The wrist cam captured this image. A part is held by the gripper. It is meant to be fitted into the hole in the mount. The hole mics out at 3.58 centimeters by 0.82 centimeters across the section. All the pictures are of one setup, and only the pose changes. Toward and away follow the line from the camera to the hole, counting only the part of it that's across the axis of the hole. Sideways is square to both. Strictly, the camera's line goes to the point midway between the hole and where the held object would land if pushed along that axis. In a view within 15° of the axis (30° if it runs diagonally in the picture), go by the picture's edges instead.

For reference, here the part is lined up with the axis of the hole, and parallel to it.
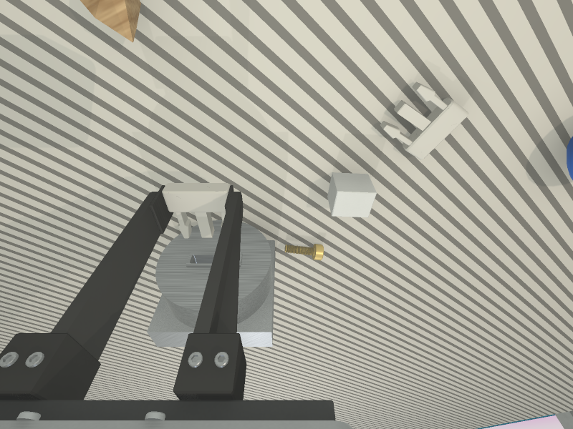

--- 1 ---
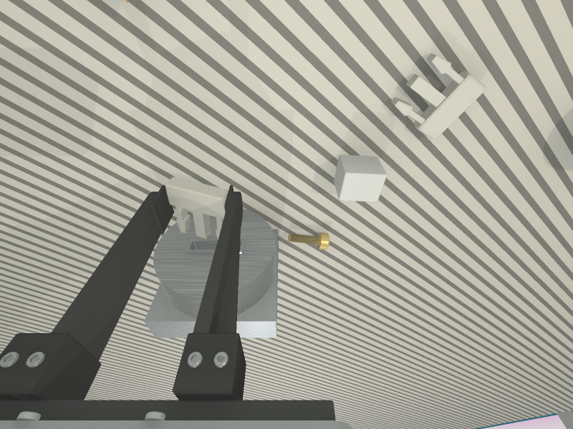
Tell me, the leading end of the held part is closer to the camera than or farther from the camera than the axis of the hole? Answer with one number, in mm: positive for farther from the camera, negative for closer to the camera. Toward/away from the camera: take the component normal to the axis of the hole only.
2.8
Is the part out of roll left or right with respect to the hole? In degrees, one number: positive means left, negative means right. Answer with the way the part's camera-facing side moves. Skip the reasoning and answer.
16
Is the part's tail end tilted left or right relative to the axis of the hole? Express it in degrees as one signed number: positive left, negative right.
-5
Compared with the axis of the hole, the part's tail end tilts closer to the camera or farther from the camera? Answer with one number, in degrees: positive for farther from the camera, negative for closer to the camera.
-2
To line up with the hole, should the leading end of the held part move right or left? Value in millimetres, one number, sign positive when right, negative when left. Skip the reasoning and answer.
5.8
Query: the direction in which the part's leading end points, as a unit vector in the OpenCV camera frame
[-0.09, 0.77, 0.63]

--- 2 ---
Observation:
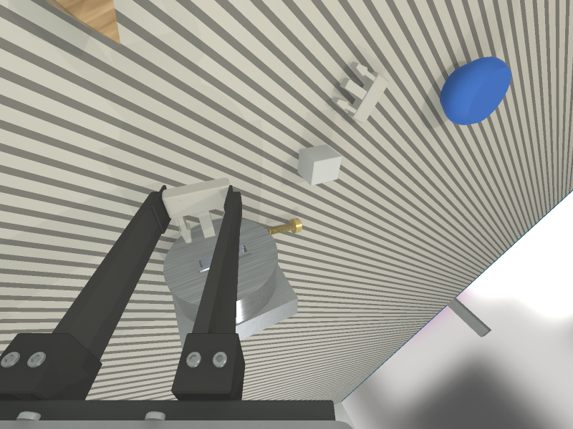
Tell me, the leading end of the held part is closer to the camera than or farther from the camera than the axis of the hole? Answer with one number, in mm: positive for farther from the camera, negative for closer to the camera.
0.0
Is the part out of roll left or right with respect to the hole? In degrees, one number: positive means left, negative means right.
7
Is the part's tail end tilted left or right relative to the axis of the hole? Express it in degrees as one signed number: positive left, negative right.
1
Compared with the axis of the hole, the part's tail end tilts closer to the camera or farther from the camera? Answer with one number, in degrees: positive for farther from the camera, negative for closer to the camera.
-1
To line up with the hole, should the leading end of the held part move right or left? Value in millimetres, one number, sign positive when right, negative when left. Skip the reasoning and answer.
5.8
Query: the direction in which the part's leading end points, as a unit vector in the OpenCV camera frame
[0.02, 0.76, 0.65]

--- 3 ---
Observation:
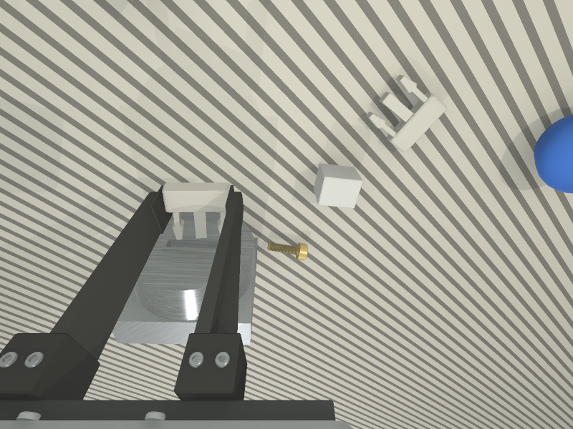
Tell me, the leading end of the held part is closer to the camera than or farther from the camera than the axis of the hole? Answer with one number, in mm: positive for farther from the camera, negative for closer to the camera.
-2.3
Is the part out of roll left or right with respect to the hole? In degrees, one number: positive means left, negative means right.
-10
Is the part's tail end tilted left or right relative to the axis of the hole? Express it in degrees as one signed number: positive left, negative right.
-1
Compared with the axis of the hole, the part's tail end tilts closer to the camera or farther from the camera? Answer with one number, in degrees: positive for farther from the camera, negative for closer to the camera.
-7
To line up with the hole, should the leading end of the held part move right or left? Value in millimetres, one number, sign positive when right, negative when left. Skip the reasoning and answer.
-6.1
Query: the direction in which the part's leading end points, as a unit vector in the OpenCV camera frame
[-0.13, 0.79, 0.60]

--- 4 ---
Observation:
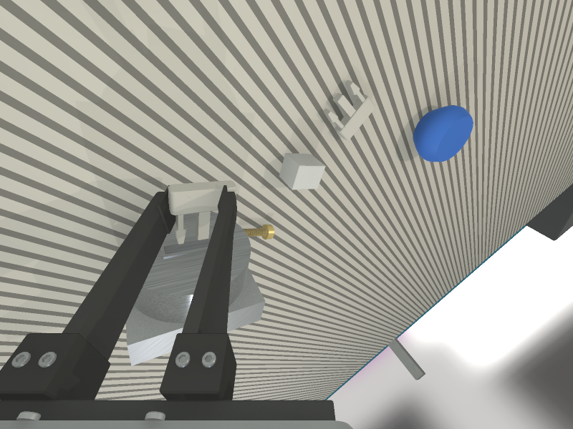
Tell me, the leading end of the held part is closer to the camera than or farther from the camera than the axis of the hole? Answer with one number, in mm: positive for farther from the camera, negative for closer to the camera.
-2.1
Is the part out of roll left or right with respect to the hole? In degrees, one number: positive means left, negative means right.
-1
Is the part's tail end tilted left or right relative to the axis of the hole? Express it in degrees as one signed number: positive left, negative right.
0
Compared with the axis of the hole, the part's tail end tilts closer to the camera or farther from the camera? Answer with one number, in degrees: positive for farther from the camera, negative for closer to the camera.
0
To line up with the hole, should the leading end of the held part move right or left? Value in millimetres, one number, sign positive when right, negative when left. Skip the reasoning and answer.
-6.1
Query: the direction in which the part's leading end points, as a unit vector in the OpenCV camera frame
[-0.20, 0.82, 0.54]

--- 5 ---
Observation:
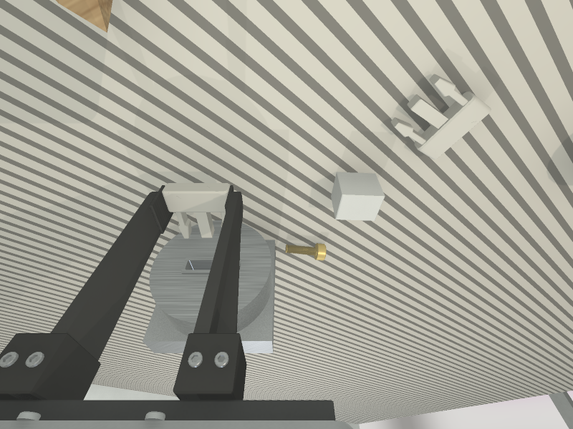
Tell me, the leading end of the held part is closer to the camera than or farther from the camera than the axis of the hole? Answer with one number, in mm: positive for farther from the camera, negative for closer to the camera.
10.1
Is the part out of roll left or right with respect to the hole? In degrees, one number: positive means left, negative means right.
0
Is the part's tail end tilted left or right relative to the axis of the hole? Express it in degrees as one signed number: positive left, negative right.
-2
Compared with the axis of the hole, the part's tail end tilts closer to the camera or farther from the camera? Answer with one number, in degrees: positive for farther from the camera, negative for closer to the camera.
4
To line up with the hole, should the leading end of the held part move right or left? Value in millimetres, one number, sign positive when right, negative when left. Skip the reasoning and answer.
-4.2
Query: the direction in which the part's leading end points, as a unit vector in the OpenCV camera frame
[0.00, 0.78, 0.63]

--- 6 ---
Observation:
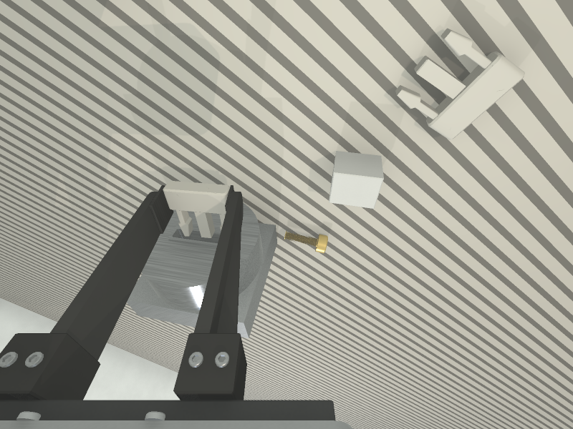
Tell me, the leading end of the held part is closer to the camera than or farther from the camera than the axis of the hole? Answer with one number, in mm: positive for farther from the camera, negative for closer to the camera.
-5.6
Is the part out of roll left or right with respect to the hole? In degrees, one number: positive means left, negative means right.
-5
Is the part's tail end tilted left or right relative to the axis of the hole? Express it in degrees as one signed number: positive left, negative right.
-4
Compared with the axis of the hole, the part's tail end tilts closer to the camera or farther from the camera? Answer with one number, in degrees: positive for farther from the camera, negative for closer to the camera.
1
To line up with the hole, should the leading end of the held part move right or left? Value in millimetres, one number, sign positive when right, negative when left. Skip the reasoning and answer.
-7.1
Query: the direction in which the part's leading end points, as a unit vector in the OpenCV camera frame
[0.00, 0.78, 0.63]

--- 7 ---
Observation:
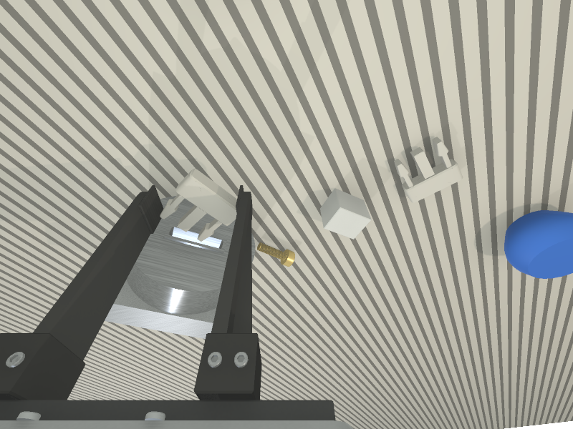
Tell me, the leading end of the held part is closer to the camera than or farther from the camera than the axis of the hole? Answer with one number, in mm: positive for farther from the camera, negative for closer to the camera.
1.8
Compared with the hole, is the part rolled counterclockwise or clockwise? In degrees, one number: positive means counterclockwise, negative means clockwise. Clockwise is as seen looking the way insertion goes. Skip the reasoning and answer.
0
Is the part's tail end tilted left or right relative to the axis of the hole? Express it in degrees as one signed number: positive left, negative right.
-23
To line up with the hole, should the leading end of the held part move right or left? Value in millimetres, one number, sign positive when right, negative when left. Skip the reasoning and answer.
10.8
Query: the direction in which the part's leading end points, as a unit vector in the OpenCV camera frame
[-0.72, 0.56, 0.42]
